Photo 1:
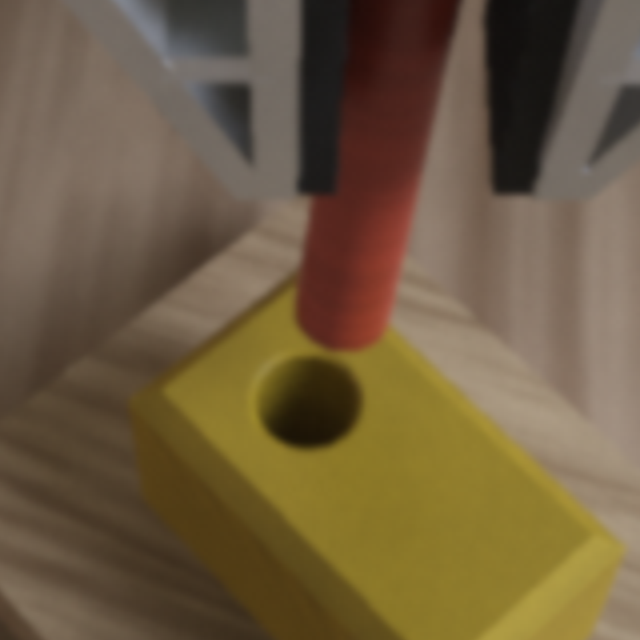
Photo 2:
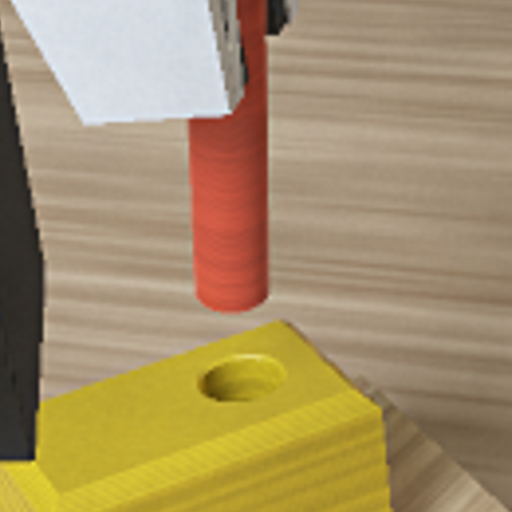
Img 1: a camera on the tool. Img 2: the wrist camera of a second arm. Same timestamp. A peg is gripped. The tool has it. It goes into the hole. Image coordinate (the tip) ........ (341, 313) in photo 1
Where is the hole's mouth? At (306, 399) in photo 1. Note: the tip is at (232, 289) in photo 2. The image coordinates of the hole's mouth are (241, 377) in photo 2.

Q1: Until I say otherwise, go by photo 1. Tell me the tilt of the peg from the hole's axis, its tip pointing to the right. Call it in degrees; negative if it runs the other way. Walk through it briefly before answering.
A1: Tip at (341, 313)
20 mm back along its center line: (378, 122)
If it were straight, that would be at (350, 153)
The difference has a component of 27.4 px to the right
At about 16.1 px/mm, that's 27.4 / 16.1 = 1.7 mm
Its upper end leans asin(1.7 / 20) = 5° that way, so its tip points to the left
So: -5

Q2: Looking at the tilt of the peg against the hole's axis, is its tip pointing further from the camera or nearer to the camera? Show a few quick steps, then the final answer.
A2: If it were straight, the peg would be seen about 29° from end-on
It's seen about 37° from end-on
Its upper end leans 37 - 29 = 8° further from the camera, so its tip points nearer to the camera
So: Nearer

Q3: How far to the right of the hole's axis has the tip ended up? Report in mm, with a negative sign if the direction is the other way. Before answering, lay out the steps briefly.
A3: Tip at (341, 313), hole at (306, 399)
Gap along the axis ≈ 11.2 mm
Pushed straight in, it lands at (337, 385)
Its miss has a component of 30.6 px to the right
Scale that way ≈ 13.23 px/mm
Offset = 30.6 / 13.23 = 2.3 mm
So: 2.3

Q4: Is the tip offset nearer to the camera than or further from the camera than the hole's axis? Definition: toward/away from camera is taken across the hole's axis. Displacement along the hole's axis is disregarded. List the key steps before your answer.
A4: Photo 1: tip at (341, 313), hole at (306, 399)
Photo 2: tip at (232, 289), hole at (241, 377)
Let g be the gap along the axis, d the offset away from photo 1's camera, and s the offset to the right in photo 1
s ≈ 2.3 mm
In photo 1 it looks 6.2 mm out along the axis: 0.45 g + 0.89 d - 0.02 s = 6.2
In photo 2 it looks 8.1 mm out along the axis: 0.85 g - 0.21 d - 0.48 s = 8.1
Solving: g = 11.2 mm, d = 1.4 mm
So: Further

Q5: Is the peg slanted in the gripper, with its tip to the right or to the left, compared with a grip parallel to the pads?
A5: Left
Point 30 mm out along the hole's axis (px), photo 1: (311, 180)
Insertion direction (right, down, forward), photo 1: [-0.02, 0.51, 0.86]
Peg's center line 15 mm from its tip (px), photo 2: (228, 150)
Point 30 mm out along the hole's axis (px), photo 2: (201, 88)
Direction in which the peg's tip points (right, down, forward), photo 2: [-0.01, 0.72, 0.70]
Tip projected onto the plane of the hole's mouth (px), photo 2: (246, 391)
